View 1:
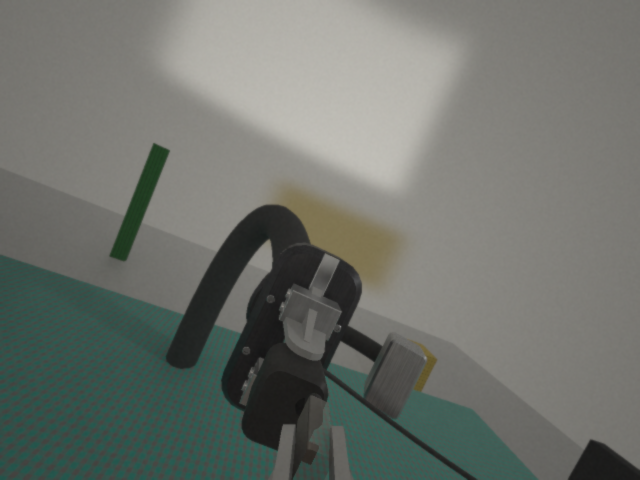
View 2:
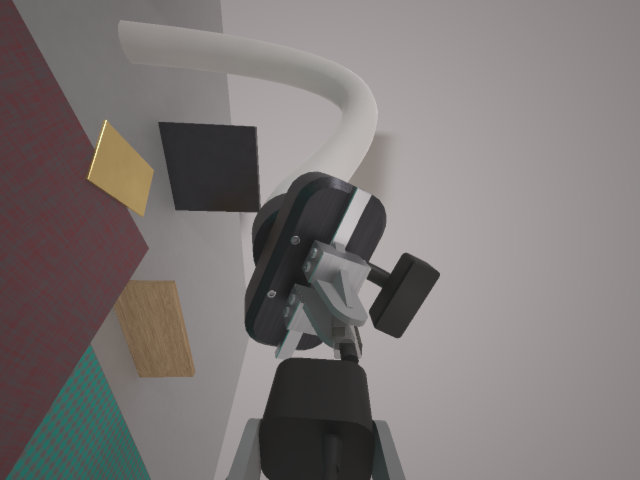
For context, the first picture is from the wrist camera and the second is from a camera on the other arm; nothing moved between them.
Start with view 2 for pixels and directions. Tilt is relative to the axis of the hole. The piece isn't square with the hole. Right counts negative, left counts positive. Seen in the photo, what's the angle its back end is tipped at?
5°

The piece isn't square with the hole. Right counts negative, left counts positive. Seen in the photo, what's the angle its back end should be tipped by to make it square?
-5°

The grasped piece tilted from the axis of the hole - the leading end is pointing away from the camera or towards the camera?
towards

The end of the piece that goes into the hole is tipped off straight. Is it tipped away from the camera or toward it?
toward
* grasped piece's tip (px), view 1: (313, 401)
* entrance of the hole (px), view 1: (304, 407)
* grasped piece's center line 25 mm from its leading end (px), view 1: (311, 467)
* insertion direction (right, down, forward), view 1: [-0.10, 0.01, 0.99]
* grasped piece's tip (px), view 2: (350, 361)
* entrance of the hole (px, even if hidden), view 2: (332, 373)
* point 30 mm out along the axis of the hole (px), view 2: (334, 319)
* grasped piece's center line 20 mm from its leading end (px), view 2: (344, 328)
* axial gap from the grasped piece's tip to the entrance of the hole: 5.1 mm
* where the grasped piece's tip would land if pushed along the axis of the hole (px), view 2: (350, 373)
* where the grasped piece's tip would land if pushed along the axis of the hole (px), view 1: (312, 392)
